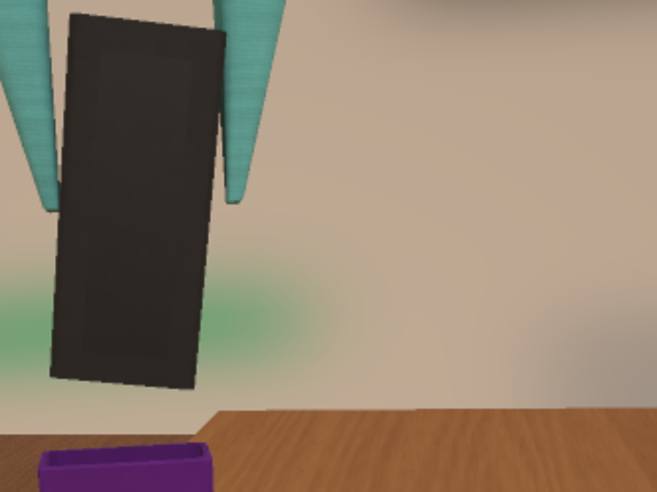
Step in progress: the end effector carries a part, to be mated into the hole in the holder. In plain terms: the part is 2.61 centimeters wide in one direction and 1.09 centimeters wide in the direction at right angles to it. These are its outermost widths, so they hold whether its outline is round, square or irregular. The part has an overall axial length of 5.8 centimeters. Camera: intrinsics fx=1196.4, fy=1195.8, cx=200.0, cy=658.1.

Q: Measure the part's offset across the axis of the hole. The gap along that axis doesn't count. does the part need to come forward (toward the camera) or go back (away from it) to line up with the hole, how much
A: forward, 15 mm

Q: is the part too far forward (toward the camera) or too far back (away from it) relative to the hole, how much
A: too far back, 15 mm

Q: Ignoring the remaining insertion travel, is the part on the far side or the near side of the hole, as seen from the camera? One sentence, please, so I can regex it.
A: It is on the far side.

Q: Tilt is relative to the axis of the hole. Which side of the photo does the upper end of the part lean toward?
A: The right.

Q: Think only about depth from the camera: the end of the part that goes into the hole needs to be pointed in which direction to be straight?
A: Away from the camera

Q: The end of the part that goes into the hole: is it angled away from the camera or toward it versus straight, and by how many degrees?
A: Toward the camera, 4°

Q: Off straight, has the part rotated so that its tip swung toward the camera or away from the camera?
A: Toward the camera
